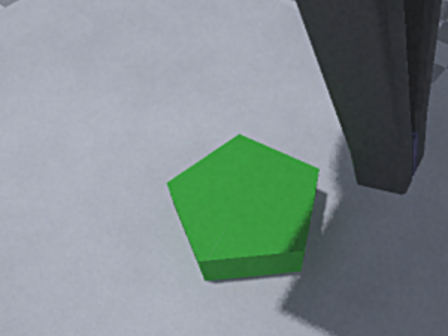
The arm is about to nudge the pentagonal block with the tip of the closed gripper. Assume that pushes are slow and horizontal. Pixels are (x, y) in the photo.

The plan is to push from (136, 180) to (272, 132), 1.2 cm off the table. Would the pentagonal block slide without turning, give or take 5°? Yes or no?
No
